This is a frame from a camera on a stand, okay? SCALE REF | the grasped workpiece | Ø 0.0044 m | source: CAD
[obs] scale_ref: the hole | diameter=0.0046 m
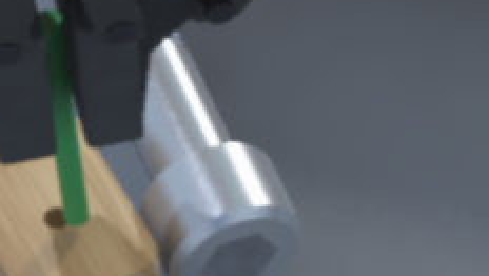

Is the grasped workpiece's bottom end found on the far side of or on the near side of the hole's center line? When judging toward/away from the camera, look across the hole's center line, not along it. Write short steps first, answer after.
Bottom at (77, 216), hole at (56, 217)
Gap along the axis ≈ 1.7 mm
Pushed straight in, it lands at (77, 223)
Its miss has a component of 7.8 px to the near side
Scale that way ≈ 4.75 px/mm
Offset = 7.8 / 4.75 = 1.6 mm
=> Near side

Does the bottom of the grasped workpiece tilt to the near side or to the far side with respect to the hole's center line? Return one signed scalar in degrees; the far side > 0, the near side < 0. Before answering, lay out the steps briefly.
If it were straight, the grasped workpiece would be seen about 38° from end-on
It's seen about 44° from end-on
Its top leans 44 - 38 = 6° to the far side, so its bottom points to the near side
=> -6

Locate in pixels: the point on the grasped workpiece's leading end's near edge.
(78, 226)

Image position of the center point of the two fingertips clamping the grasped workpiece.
(58, 96)

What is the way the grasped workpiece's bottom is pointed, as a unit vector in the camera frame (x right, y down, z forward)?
[0.05, 0.58, 0.81]

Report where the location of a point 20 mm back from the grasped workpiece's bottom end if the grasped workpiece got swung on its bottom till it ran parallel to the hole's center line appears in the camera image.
(67, 140)
